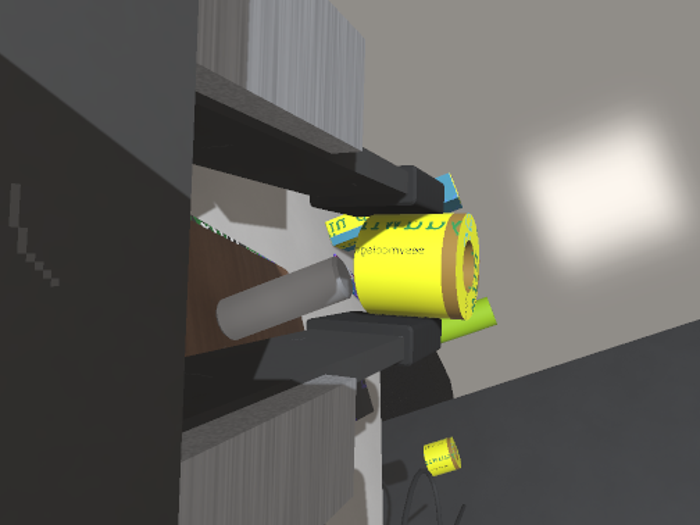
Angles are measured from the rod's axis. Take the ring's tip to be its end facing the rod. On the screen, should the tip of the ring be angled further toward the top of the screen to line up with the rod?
No
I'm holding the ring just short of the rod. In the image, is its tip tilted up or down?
Up
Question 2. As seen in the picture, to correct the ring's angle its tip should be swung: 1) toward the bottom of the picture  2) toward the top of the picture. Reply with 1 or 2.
1
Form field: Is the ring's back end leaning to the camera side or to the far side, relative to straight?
The back end leans 14° to the camera side.
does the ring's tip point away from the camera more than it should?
yes
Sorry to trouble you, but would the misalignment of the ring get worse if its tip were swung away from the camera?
Yes
